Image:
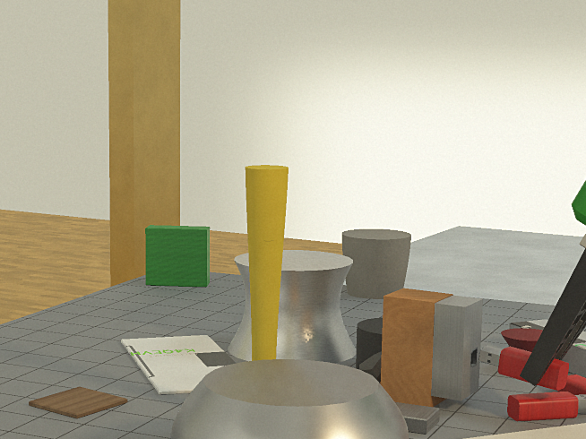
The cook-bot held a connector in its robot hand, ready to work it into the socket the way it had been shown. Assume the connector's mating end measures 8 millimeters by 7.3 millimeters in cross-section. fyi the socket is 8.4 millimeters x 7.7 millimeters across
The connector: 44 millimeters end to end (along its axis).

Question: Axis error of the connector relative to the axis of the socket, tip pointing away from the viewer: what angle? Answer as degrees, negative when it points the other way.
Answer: 6

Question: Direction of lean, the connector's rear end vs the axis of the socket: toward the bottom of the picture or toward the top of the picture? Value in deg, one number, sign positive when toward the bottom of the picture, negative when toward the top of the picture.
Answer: 7

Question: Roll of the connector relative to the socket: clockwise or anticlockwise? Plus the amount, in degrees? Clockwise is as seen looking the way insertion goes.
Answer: Hard to tell from this view: probably between 22° clockwise and 8° anticlockwise. I'd look again from closer, or from another side.

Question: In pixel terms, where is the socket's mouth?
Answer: (473, 357)

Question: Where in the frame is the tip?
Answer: (482, 353)

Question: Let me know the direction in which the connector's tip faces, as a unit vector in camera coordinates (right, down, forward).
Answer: [-0.75, -0.22, 0.62]

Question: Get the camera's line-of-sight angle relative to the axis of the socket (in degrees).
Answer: 70°

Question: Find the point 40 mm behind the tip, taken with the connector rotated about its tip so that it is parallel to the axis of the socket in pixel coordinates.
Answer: (559, 365)

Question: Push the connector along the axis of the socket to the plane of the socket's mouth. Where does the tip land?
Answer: (474, 352)
